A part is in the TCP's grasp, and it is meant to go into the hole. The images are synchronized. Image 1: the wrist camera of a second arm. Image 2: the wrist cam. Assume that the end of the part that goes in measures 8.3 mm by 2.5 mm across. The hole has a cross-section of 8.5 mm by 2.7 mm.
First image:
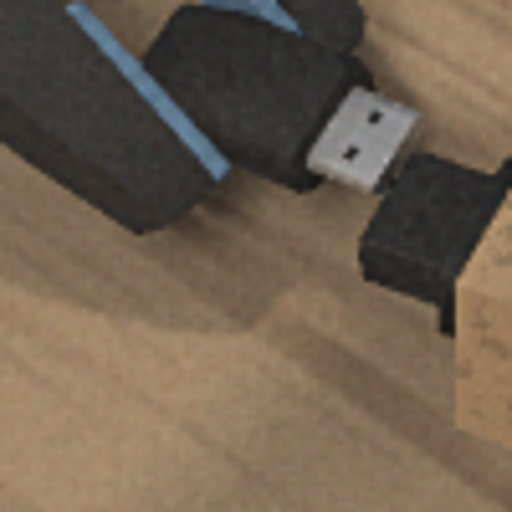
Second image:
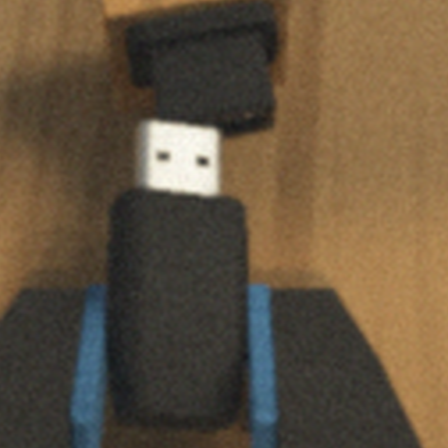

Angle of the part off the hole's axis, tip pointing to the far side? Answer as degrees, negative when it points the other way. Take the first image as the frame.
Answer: -13
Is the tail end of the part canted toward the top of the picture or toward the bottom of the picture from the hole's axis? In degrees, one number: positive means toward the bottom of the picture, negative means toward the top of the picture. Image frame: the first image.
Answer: -4
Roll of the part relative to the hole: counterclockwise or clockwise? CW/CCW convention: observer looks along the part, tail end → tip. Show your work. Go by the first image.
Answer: Across its tip, its midline runs from [373, 196] to [425, 116]
Matched to the hole, that would run from [370, 186] to [428, 126]
So it's rolled about 19° clockwise
Final answer: clockwise
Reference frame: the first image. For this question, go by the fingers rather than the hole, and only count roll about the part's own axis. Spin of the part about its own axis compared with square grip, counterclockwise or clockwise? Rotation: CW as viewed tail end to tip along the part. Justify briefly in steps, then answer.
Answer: Across its tip, its midline runs from [373, 196] to [425, 116]
Square in the fingers, that would run from [370, 186] to [428, 126]
So it's rolled about 19° clockwise
Final answer: clockwise
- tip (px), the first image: [399, 156]
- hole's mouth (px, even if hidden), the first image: [387, 213]
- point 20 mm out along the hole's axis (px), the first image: [174, 139]
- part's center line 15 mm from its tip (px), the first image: [260, 96]
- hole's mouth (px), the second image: [220, 127]
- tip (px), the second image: [179, 128]
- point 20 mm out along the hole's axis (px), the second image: [265, 331]
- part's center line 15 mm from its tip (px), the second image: [177, 292]
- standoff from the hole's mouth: 0.8 mm
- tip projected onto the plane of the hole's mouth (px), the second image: [177, 121]
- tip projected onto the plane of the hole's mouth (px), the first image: [408, 159]
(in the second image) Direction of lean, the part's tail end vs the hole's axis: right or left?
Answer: left
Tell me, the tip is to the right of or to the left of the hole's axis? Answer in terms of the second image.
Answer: left
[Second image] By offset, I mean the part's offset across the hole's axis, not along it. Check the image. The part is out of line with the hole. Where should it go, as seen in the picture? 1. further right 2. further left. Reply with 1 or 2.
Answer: 1
